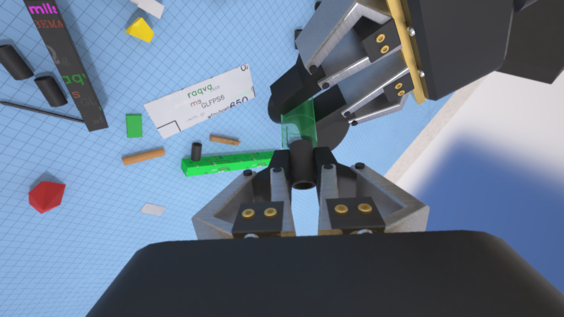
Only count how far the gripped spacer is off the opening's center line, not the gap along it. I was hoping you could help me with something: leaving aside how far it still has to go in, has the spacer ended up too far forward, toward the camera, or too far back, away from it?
forward
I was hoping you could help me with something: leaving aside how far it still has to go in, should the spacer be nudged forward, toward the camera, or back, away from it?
back
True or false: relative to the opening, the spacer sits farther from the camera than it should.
False
